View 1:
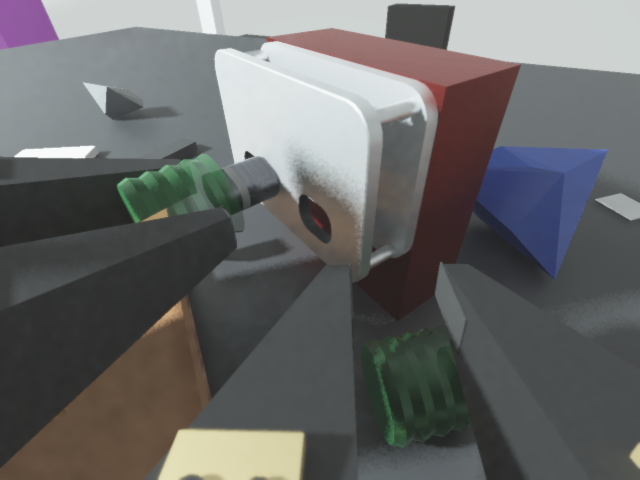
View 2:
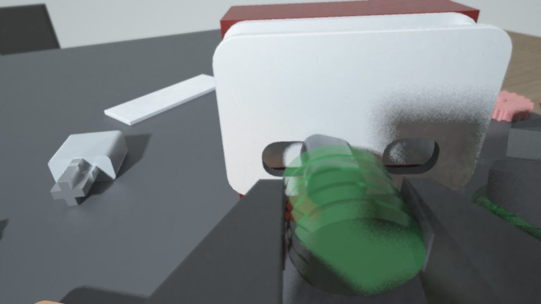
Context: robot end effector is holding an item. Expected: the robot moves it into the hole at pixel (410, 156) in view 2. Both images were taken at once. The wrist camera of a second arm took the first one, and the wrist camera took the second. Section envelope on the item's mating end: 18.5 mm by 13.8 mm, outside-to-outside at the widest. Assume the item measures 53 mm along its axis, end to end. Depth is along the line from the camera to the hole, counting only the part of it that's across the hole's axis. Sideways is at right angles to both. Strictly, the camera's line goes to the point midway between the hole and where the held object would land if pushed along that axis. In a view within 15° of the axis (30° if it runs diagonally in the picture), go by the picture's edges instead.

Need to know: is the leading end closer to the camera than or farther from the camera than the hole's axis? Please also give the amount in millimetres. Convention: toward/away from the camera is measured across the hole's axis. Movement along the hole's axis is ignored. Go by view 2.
17.2 mm closer

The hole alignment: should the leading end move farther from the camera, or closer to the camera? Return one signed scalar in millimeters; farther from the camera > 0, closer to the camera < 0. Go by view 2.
+17.2

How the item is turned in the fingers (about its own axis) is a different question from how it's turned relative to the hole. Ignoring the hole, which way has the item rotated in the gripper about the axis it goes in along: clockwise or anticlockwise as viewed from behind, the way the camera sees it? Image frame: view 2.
clockwise

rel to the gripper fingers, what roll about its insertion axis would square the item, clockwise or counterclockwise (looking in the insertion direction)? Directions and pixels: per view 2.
counterclockwise

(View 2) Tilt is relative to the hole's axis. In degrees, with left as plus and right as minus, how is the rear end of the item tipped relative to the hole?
-3°

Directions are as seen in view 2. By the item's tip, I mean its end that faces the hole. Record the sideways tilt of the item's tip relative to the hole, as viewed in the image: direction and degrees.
Left, 3°

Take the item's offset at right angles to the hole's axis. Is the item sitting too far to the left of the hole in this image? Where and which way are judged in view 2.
Yes

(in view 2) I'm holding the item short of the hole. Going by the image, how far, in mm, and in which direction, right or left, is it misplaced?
28.4 mm, left

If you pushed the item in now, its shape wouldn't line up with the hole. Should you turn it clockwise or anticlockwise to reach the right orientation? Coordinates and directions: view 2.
Turn it anticlockwise.
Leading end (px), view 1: (267, 175)
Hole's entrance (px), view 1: (314, 219)
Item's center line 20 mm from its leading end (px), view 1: (224, 192)
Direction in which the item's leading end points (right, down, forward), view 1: [0.77, -0.42, 0.48]
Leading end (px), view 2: (324, 150)
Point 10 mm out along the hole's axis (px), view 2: (419, 171)
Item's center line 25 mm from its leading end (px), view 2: (337, 191)
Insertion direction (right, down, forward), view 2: [0.02, -0.52, 0.86]
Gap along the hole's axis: 0.7 mm
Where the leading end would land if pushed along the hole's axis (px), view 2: (324, 149)
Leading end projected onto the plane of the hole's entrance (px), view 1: (269, 175)
